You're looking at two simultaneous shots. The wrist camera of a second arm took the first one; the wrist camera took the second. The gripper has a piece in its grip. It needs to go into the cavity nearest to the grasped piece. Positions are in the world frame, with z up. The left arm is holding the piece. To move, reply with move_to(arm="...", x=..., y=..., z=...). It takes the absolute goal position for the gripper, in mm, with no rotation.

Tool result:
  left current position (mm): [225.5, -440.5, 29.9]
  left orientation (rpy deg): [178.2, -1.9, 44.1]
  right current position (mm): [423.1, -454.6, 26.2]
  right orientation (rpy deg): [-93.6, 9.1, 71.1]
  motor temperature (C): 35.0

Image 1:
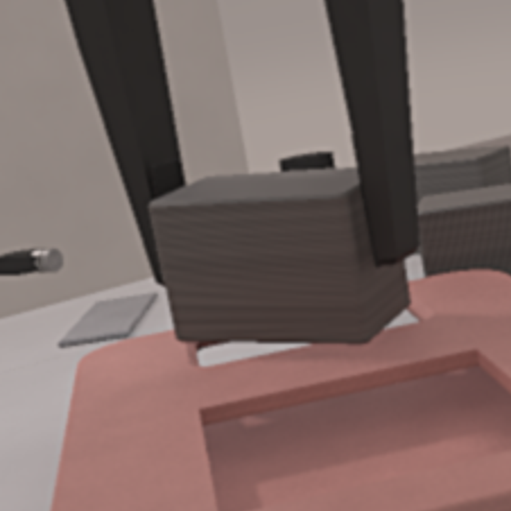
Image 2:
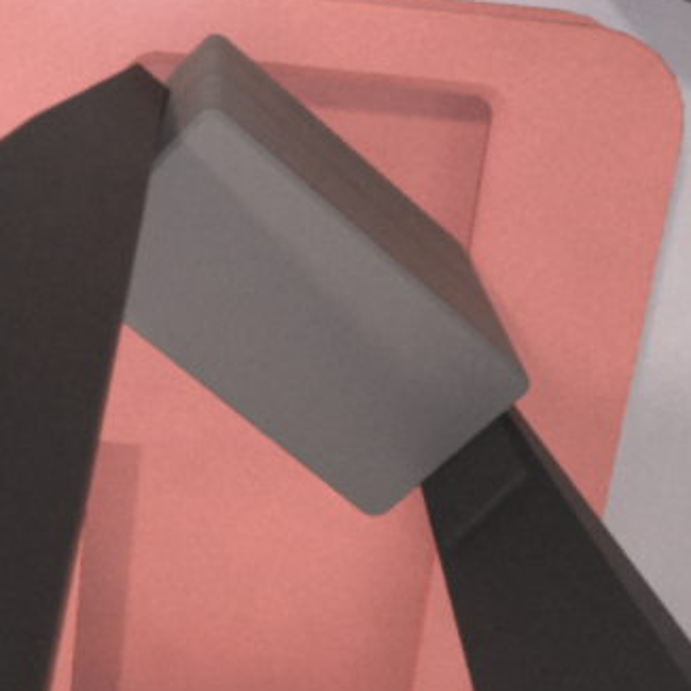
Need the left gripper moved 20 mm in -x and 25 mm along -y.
move_to(arm="left", x=205.5, y=-465.5, z=29.9)
